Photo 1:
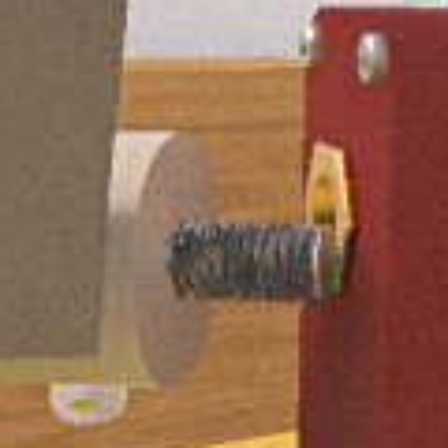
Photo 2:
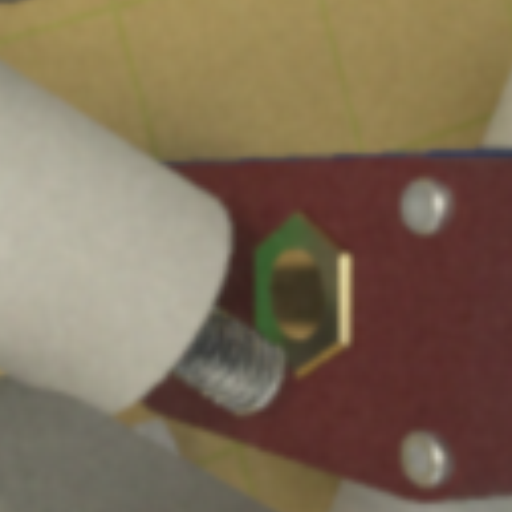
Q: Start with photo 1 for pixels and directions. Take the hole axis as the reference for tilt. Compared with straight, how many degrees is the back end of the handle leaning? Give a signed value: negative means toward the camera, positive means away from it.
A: +31.1°
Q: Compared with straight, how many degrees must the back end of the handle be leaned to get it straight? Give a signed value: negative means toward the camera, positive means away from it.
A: -31.1°
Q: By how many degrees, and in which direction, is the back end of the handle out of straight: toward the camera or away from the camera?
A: 31.1°, away from the camera
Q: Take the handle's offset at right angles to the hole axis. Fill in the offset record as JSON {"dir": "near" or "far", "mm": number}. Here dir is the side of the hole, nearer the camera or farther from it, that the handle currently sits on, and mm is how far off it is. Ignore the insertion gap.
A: {"dir": "near", "mm": 10.3}
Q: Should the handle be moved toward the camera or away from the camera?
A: away from the camera
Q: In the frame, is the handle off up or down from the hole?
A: down
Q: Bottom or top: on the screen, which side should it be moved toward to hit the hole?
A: top
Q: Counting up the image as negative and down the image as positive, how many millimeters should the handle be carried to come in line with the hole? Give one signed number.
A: -5.9 mm
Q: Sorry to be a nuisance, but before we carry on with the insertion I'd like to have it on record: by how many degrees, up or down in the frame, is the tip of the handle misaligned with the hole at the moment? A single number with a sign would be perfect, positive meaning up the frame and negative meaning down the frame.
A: -3.2°
